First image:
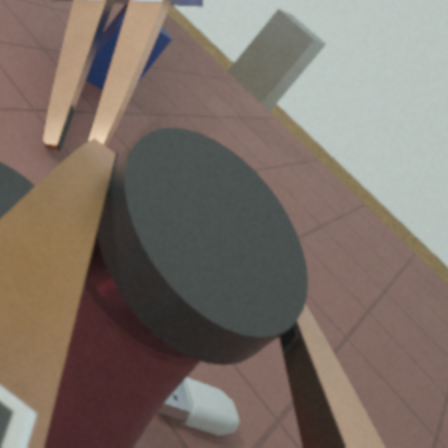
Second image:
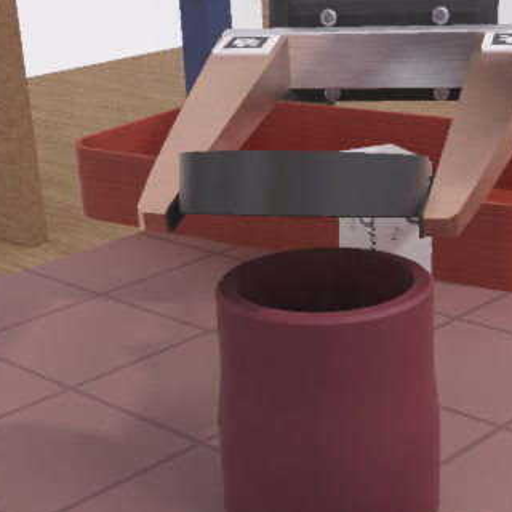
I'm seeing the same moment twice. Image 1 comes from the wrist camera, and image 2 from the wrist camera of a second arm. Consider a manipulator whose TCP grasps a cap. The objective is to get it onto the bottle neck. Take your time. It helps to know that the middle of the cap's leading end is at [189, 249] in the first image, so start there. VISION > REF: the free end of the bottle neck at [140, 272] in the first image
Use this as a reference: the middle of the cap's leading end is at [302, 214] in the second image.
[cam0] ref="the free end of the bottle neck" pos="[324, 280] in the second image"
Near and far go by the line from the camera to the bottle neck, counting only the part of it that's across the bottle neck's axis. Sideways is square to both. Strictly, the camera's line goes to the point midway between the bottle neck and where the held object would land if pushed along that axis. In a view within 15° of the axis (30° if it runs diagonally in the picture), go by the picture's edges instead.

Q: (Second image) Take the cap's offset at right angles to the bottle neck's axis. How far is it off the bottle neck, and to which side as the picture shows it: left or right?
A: 4.3 mm to the left
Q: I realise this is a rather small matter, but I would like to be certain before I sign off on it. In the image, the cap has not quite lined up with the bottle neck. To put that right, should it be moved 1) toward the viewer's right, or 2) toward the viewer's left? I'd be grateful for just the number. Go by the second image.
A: 1
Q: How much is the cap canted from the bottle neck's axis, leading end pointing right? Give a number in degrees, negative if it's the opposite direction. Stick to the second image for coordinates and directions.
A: -3
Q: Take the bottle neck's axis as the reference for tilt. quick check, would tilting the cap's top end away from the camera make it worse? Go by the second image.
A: yes
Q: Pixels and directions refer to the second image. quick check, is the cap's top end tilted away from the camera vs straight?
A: yes
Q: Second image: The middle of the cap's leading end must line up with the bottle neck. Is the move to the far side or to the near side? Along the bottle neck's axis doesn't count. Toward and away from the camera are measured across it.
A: near side
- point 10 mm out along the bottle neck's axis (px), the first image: [163, 244]
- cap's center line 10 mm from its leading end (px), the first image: [212, 227]
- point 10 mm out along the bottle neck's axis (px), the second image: [322, 238]
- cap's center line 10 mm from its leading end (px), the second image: [303, 169]
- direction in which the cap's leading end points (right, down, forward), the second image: [-0.01, 0.98, 0.18]
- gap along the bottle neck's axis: 14.5 mm
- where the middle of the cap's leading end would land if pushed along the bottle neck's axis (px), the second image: [305, 275]
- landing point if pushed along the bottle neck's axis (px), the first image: [154, 289]
